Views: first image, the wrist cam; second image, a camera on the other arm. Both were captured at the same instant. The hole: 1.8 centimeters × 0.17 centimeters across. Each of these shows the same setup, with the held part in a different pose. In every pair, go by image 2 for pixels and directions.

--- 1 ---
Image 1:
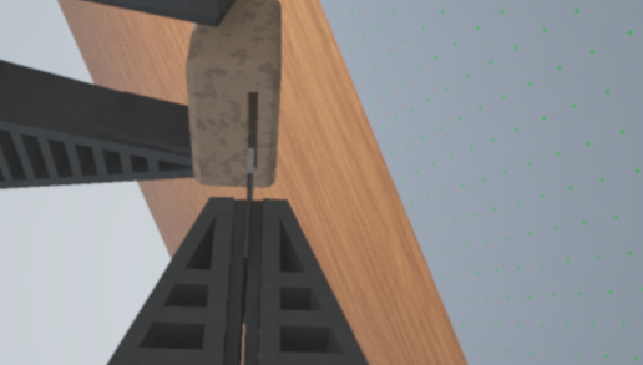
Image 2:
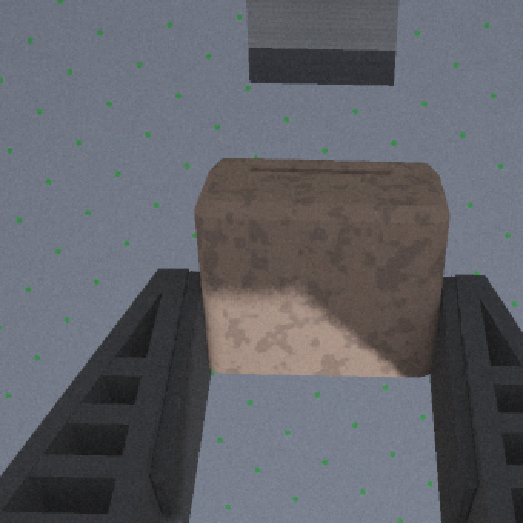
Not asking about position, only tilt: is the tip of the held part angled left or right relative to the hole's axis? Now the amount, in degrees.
0.0 degrees
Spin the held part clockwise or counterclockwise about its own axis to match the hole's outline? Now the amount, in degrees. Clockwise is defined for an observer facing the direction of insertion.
0.0 degrees

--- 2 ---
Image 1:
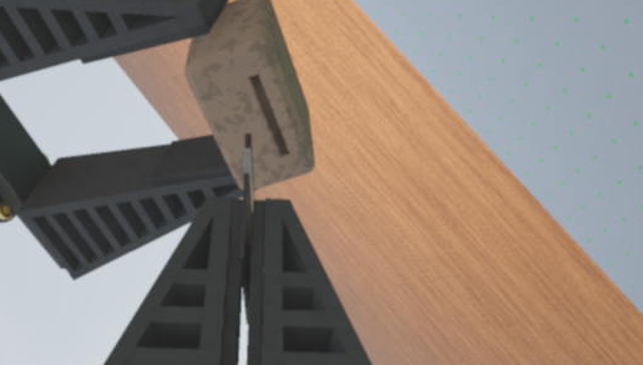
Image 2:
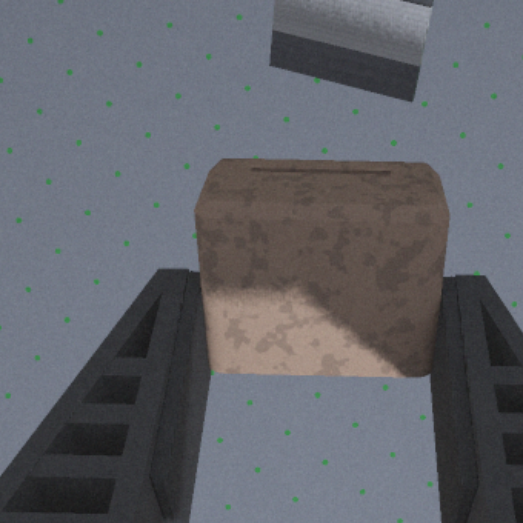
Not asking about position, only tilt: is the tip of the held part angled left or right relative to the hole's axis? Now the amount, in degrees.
left, 6.6 degrees
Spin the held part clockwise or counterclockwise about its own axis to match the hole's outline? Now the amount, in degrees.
counterclockwise, 18.5 degrees

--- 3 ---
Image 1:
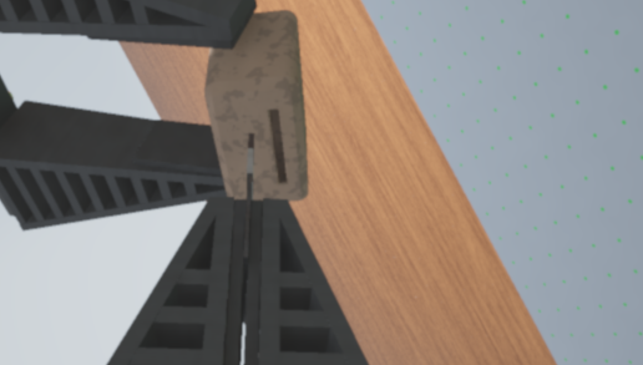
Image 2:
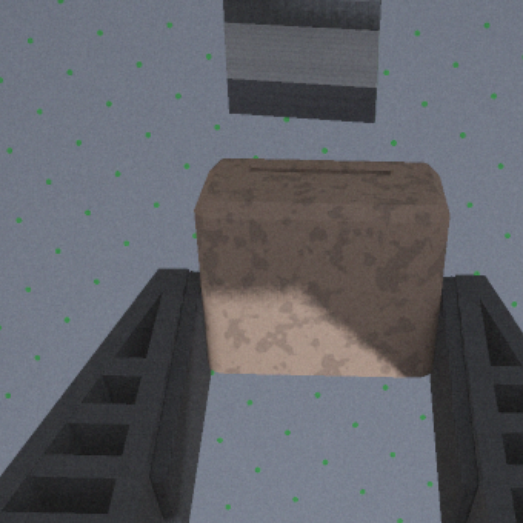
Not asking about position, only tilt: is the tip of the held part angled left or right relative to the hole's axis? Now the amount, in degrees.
0.0 degrees
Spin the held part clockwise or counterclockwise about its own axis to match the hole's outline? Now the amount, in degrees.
counterclockwise, 8.4 degrees

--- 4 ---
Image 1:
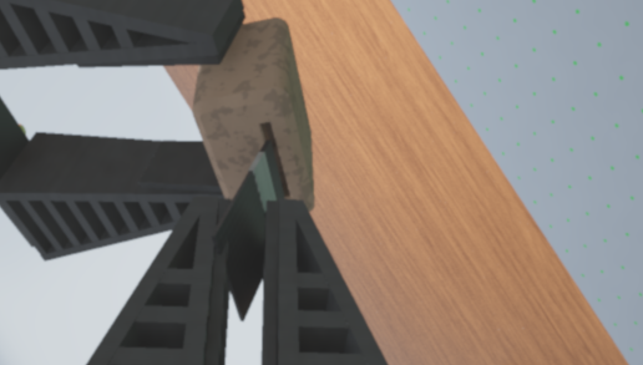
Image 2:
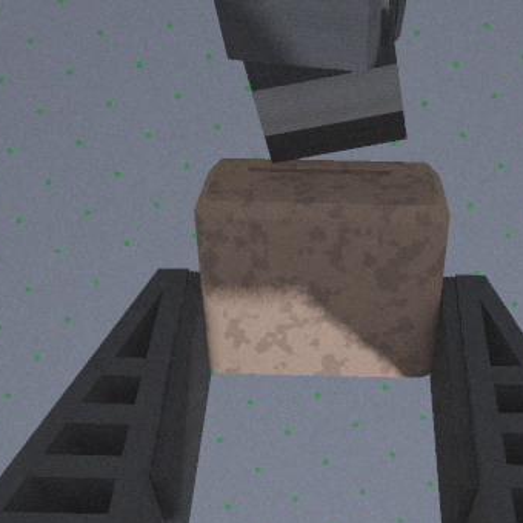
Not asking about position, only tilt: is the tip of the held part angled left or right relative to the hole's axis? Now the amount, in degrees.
right, 11.6 degrees
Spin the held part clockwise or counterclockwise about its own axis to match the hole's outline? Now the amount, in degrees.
clockwise, 1.6 degrees

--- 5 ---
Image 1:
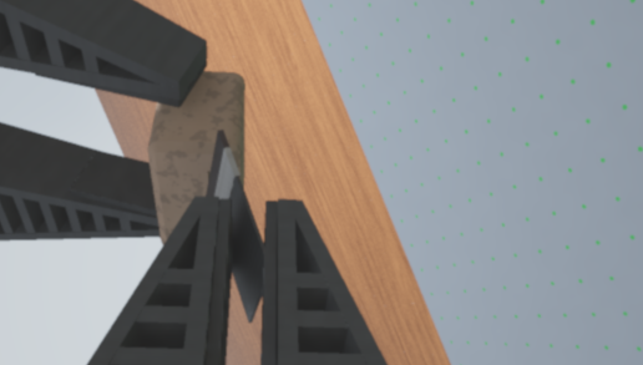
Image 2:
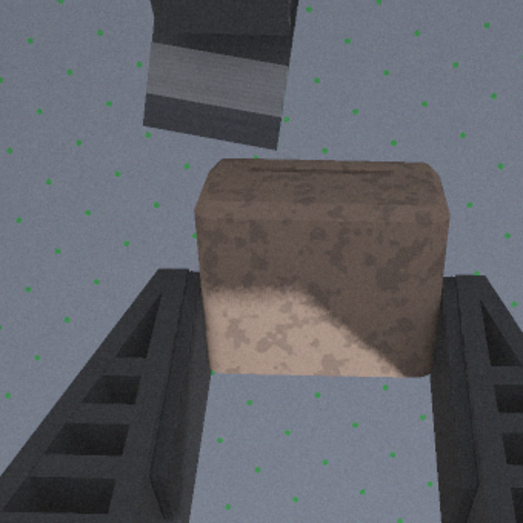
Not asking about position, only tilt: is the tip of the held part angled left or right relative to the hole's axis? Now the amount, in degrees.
left, 10.5 degrees
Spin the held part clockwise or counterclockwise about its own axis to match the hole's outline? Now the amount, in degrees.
counterclockwise, 8.7 degrees
